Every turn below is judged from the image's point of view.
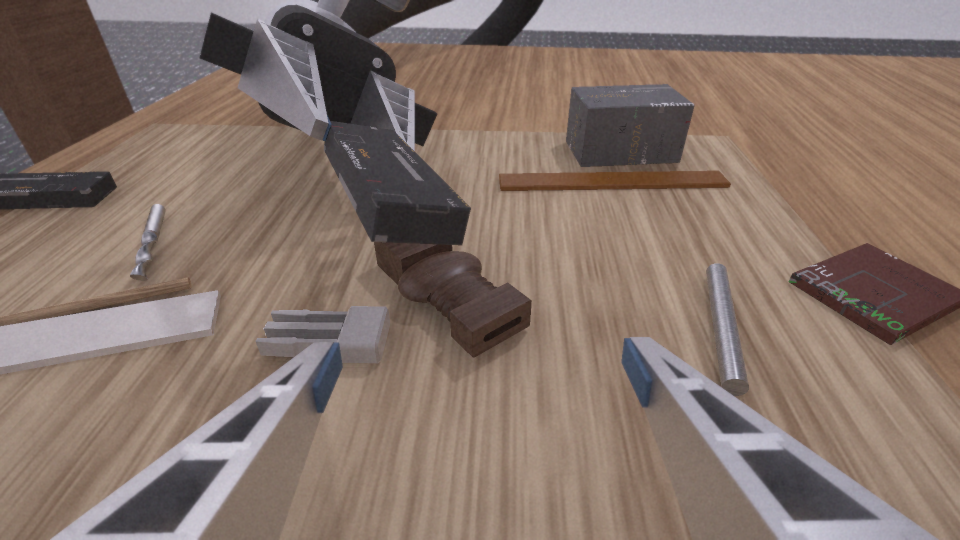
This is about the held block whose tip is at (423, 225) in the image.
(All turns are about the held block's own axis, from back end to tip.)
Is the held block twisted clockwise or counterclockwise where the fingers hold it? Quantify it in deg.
13° counterclockwise
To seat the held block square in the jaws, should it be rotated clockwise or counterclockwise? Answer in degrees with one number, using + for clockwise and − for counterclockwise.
13
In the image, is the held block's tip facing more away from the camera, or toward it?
Toward
